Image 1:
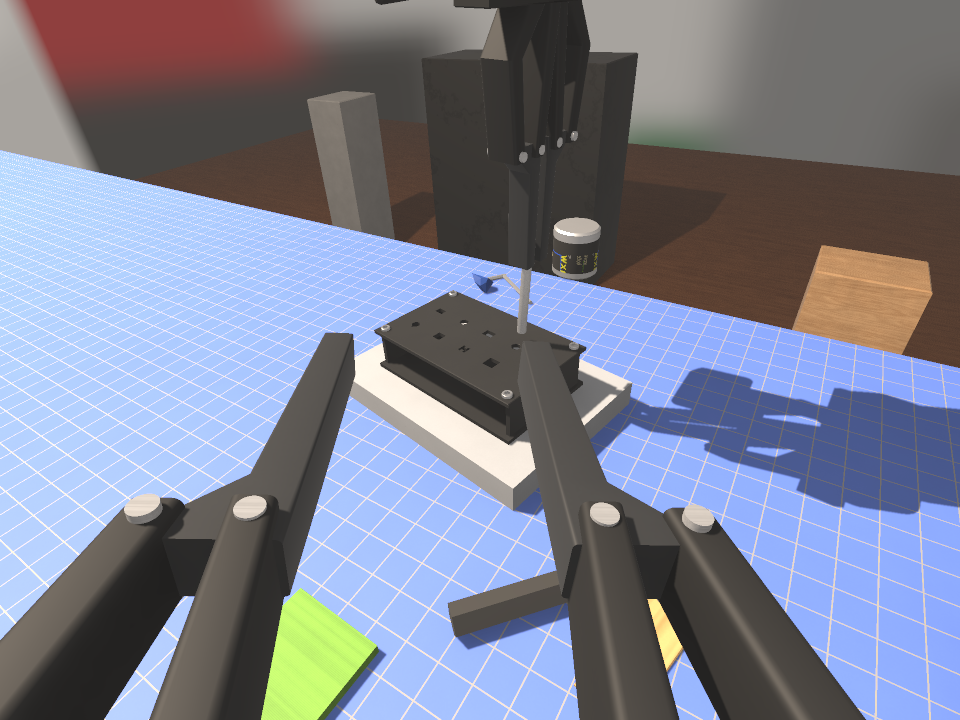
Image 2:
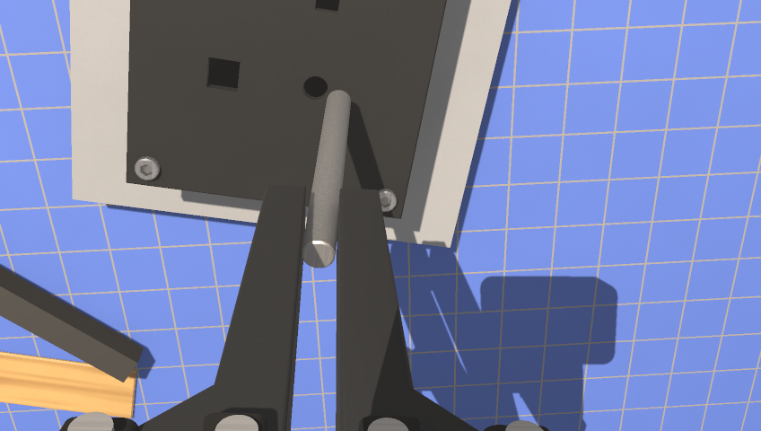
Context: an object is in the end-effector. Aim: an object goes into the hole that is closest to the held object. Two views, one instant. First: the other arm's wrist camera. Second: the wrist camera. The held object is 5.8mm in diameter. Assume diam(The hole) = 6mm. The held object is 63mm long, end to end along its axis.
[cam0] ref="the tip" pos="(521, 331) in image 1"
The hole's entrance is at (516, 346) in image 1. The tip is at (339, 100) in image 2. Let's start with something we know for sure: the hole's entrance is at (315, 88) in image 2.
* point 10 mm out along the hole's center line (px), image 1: (516, 332)
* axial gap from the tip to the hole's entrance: 8 mm
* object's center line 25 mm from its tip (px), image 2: (332, 149)
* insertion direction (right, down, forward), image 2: [-0.05, -0.46, 0.89]
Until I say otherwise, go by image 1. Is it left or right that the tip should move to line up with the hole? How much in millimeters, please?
3 mm left
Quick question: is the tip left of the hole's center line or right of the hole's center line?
right
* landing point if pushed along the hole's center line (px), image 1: (521, 342)
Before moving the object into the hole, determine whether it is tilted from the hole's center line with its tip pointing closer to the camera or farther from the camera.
farther
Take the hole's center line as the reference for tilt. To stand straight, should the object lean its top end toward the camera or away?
away
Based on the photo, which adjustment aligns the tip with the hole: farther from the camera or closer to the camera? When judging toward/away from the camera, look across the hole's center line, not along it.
closer
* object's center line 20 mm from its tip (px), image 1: (523, 305)
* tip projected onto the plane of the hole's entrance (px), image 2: (338, 90)
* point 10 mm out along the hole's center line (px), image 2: (314, 101)
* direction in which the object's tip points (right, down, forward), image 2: [0.01, -0.55, 0.84]
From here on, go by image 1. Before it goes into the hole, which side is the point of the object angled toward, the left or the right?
It's angled toward the left.
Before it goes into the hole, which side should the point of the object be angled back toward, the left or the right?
It should be angled back toward the right.
